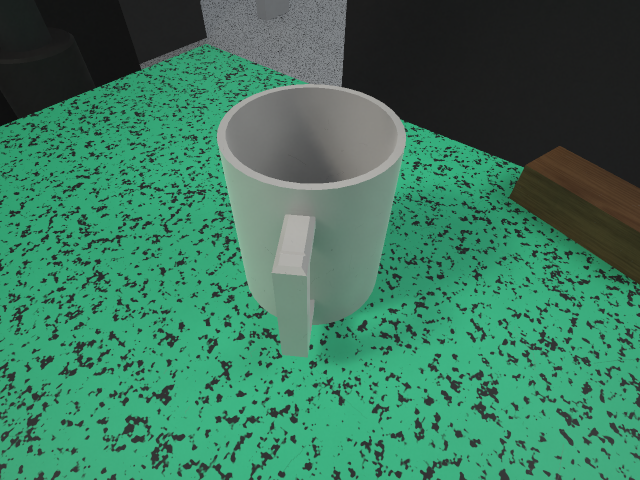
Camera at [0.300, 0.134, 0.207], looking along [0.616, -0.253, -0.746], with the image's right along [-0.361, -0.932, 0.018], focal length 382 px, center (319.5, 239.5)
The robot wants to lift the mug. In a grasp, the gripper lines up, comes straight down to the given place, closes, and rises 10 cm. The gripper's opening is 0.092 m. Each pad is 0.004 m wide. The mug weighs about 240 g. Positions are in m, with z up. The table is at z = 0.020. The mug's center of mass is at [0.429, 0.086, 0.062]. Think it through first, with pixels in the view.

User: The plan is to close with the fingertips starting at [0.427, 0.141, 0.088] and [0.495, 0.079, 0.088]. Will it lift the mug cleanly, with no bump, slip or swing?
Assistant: Open fingertips: [192, 222] and [282, 118]
Their height above the table: 0.068 m
Way in: clear.
The fingers overlap it by 0.029 m from their tips.
They meet a corner or a slope.
That's too steep for friction to hold.
Answer: No
